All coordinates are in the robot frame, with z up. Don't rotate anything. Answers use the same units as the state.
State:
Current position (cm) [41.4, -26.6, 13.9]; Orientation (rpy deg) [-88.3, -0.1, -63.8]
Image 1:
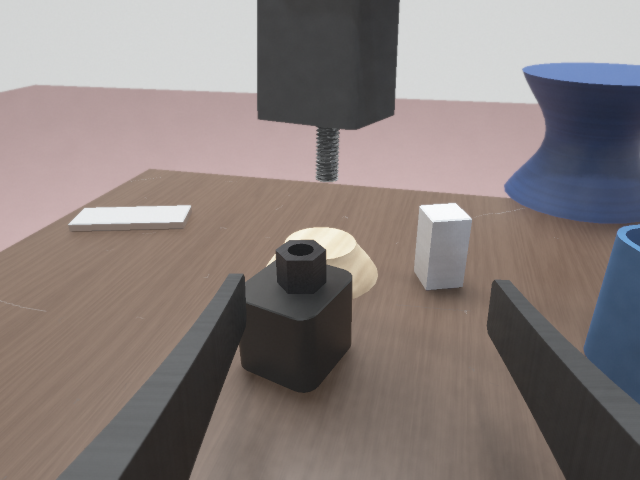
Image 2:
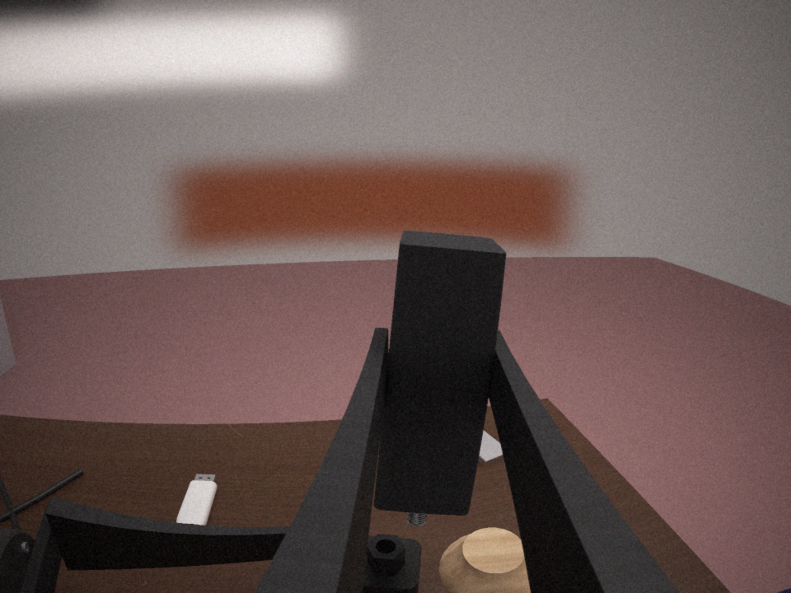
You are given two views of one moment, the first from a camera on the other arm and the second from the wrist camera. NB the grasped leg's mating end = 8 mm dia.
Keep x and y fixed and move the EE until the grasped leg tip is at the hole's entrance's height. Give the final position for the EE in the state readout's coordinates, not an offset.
[41.4, -26.6, 11.7]
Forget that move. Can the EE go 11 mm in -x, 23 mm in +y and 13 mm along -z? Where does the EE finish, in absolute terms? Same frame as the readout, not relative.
[40.3, -24.3, 12.6]
